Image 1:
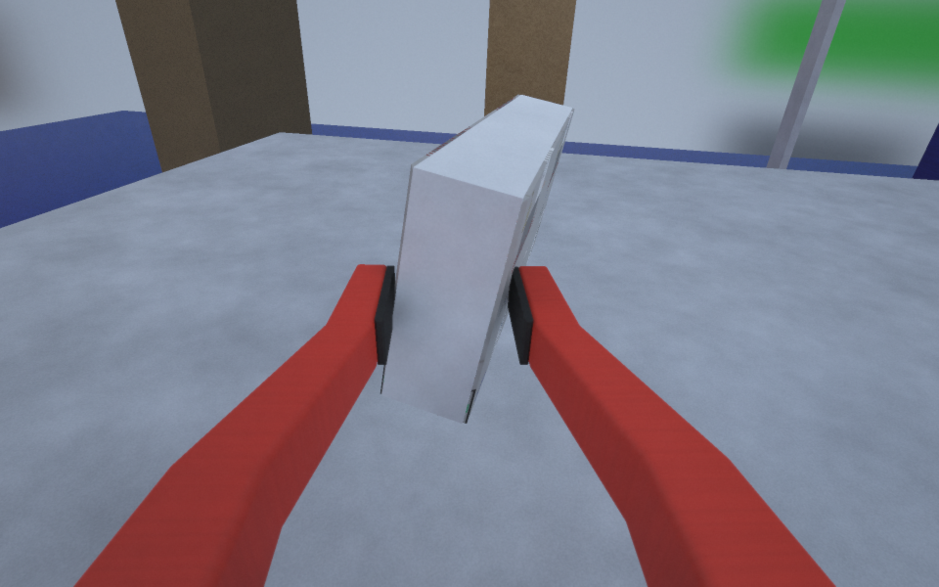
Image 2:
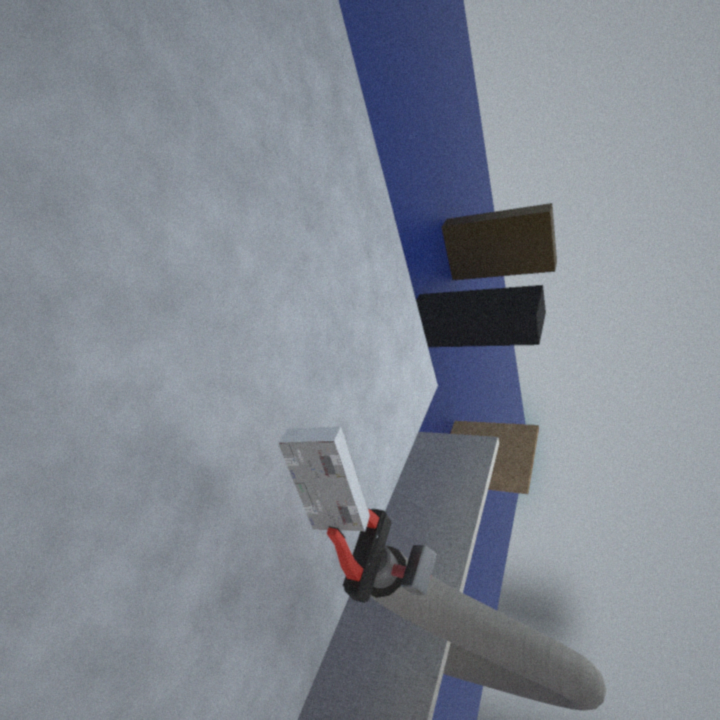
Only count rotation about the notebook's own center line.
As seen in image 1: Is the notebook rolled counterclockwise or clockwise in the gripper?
Clockwise
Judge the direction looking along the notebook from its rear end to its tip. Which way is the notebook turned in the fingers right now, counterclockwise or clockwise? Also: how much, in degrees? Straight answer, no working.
10° clockwise
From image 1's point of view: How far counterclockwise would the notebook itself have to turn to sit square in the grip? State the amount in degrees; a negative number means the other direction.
10
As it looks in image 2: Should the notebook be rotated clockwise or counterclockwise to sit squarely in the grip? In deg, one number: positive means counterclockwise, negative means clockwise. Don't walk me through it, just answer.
-10
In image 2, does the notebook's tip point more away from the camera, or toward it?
Toward
